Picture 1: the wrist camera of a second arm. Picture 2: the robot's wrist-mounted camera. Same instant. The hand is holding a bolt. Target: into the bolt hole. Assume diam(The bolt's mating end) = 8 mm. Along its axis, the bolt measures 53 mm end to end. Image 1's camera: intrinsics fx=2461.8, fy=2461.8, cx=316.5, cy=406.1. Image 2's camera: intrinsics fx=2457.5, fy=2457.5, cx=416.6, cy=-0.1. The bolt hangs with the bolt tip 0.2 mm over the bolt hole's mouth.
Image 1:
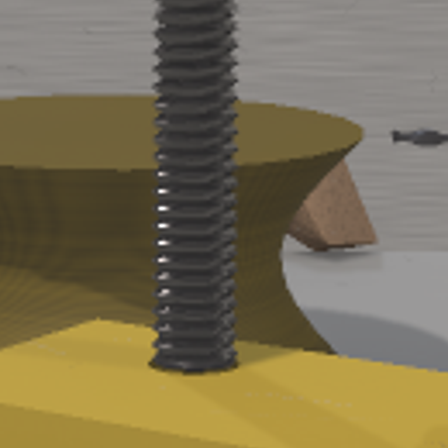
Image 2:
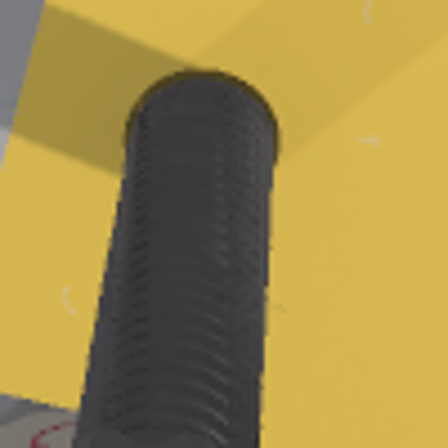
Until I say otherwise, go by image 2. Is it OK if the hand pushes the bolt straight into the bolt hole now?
Yes. It's lined up and straight, so guide it straight in.
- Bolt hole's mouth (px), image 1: (193,363)
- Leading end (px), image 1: (194,362)
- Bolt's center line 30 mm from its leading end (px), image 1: (195,36)
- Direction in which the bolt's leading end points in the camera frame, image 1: [-0.02, 0.97, 0.26]
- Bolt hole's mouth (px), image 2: (202,141)
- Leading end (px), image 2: (202,141)
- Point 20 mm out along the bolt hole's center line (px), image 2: (182,310)
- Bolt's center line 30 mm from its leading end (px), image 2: (170,418)
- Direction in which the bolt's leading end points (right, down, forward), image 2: [-0.04, -0.35, 0.94]
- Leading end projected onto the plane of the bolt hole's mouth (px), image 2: (202,140)
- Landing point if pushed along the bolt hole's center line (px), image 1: (194,363)
